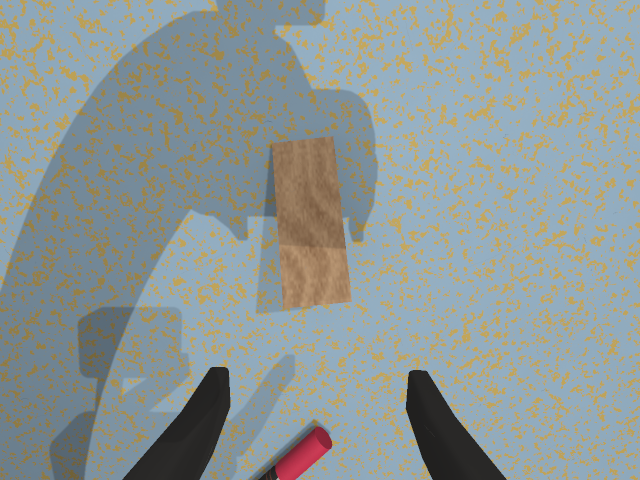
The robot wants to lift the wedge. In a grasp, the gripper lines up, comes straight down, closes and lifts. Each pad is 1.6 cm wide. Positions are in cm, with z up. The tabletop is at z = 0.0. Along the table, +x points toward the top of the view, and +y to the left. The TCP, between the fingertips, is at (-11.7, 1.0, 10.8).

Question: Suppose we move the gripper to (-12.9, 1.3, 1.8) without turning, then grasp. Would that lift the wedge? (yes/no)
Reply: no

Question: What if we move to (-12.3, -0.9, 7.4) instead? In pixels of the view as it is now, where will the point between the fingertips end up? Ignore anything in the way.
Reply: (363, 353)

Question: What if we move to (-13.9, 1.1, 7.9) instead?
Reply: (318, 392)

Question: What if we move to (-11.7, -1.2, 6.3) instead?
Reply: (368, 326)

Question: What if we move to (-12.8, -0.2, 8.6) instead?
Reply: (348, 379)

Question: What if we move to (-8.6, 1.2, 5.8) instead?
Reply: (315, 261)

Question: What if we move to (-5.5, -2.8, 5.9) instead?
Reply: (407, 191)

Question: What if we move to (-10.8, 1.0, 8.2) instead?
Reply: (319, 328)
